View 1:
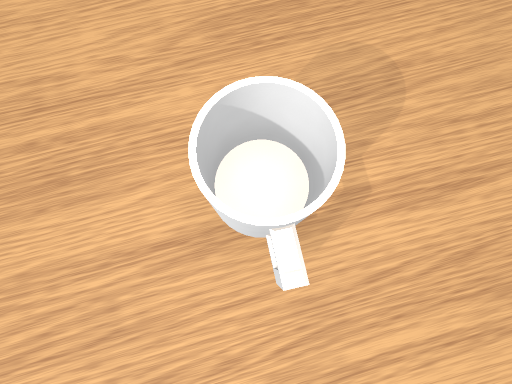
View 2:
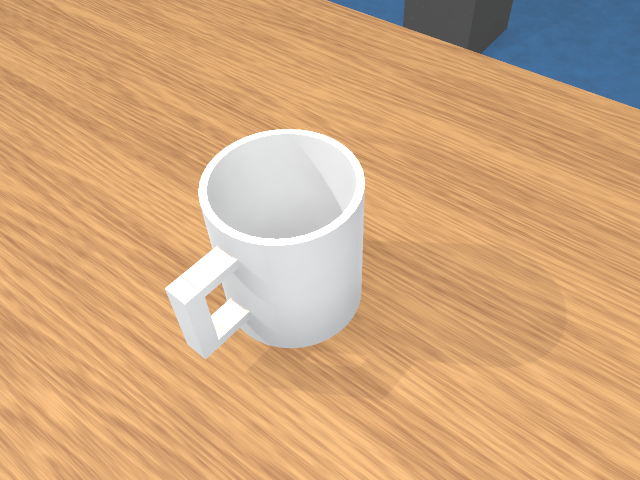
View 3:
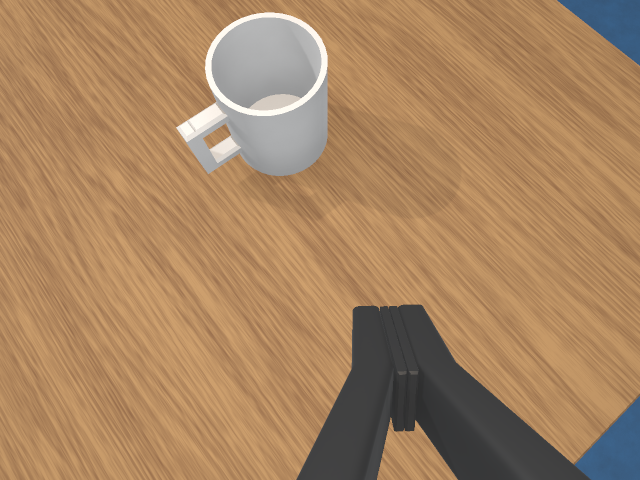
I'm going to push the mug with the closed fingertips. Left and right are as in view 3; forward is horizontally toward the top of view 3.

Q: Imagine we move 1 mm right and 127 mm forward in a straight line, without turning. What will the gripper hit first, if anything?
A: Nothing
